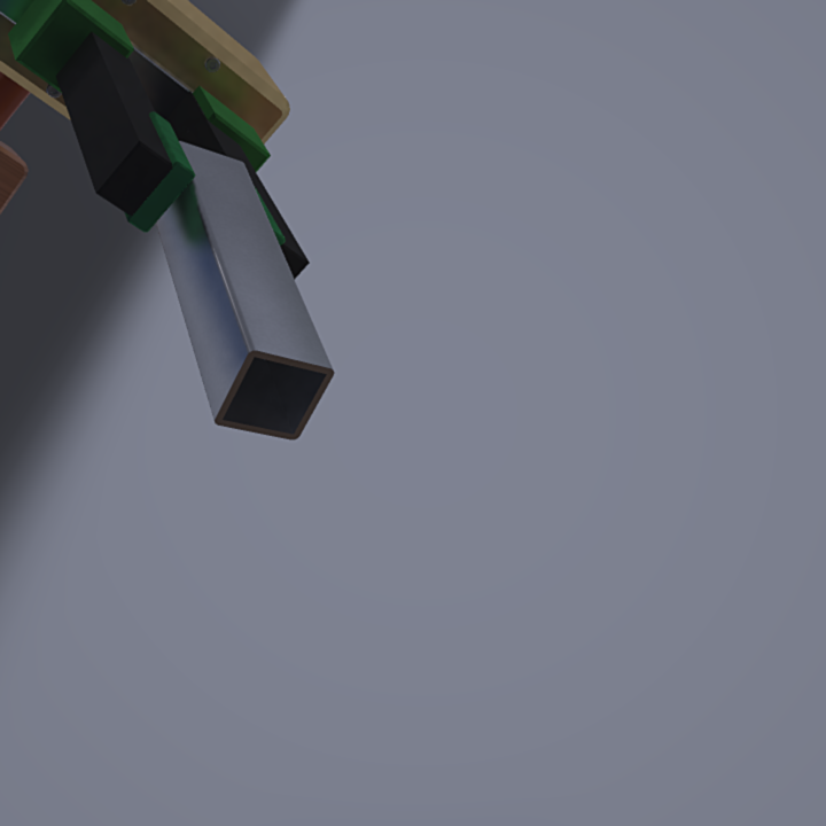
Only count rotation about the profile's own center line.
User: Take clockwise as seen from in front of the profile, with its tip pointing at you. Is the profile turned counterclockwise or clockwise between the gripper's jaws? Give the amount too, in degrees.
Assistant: Counterclockwise, 18°

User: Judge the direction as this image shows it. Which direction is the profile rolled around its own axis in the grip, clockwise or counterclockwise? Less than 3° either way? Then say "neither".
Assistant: Counterclockwise

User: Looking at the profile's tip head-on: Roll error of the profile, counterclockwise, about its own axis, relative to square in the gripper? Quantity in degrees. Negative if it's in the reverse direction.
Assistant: 18
